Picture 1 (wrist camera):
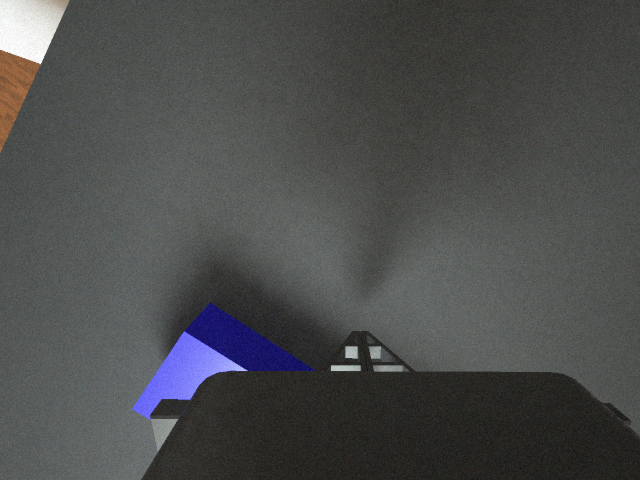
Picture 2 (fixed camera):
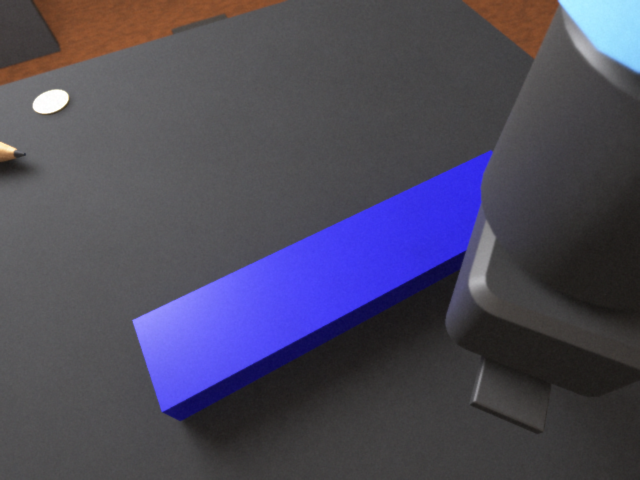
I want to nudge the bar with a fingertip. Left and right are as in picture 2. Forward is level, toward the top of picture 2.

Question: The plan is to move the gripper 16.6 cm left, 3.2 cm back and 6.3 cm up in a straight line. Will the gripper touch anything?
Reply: No
